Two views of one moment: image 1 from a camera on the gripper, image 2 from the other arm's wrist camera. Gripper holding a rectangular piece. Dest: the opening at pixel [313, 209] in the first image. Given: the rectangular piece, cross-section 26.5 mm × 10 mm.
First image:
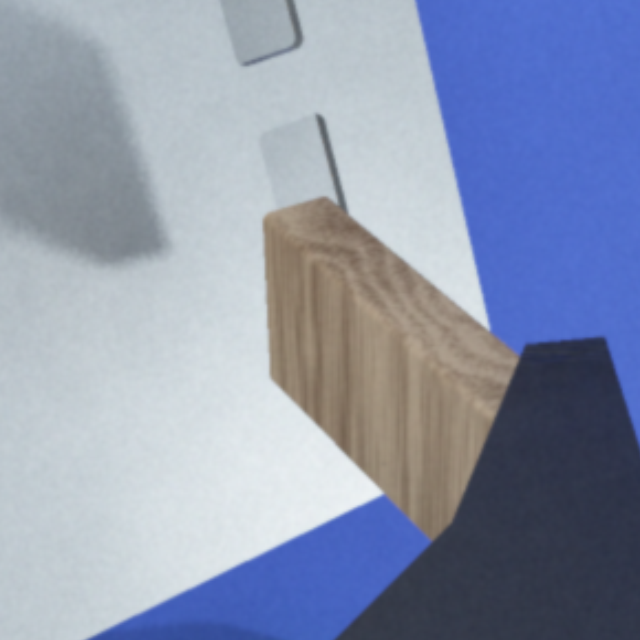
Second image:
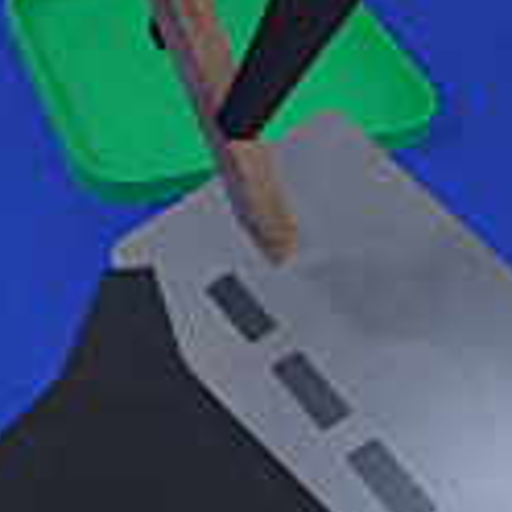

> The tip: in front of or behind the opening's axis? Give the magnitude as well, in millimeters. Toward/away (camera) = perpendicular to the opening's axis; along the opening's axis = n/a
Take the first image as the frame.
11 mm in front

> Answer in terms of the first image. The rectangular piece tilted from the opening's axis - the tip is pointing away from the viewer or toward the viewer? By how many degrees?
11 deg toward

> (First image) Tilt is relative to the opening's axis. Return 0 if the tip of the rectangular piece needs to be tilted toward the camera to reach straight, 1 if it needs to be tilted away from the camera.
1

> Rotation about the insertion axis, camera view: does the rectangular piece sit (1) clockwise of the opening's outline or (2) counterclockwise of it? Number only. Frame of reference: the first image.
1

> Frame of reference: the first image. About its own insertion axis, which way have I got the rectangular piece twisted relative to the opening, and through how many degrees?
Clockwise, through 6 degrees.
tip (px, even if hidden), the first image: [296, 287]
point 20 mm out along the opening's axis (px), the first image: [377, 235]
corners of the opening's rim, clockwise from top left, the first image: [256, 134], [322, 110], [365, 280], [303, 306]
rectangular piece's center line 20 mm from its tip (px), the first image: [375, 360]
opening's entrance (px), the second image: [240, 306]
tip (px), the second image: [270, 237]
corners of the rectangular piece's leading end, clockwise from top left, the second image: [241, 224], [264, 211], [300, 252], [276, 266]
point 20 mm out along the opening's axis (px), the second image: [231, 275]
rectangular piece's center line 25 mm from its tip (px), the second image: [247, 178]
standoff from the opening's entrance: 25 mm
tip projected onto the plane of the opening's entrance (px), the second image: [278, 279]
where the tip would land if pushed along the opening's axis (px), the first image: [220, 250]

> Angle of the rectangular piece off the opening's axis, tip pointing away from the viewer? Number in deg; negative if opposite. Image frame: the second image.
-14

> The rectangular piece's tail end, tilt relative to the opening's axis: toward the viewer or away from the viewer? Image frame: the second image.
away
